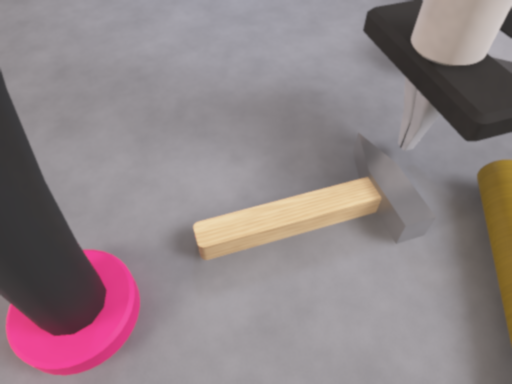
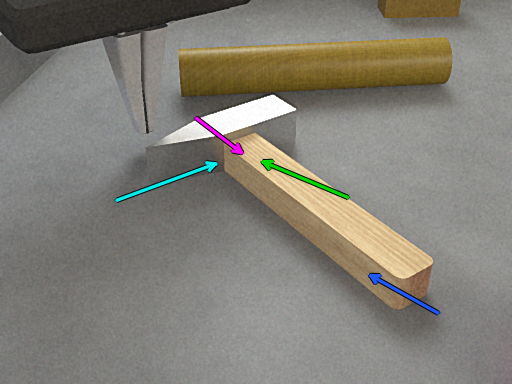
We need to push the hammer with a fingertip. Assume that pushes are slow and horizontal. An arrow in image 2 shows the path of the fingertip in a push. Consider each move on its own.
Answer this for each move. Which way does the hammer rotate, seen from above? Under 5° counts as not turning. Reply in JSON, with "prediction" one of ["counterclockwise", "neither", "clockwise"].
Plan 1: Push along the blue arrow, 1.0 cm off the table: {"prediction": "neither"}
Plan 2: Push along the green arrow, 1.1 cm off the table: {"prediction": "clockwise"}
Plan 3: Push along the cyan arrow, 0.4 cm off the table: {"prediction": "clockwise"}
